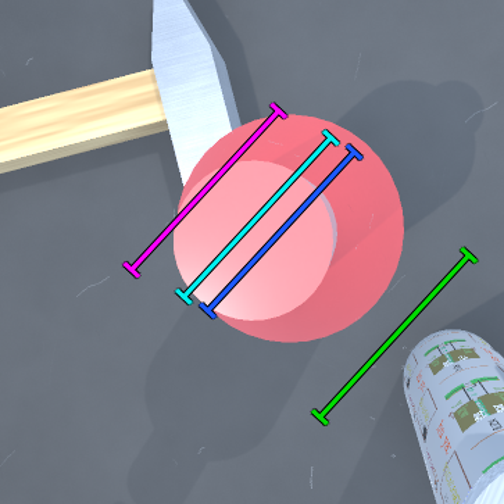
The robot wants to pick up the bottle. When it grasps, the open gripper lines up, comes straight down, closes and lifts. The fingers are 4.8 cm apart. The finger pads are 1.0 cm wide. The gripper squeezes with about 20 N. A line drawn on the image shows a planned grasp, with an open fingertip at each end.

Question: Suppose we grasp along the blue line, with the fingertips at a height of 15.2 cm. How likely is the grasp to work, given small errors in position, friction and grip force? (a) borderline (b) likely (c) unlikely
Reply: b
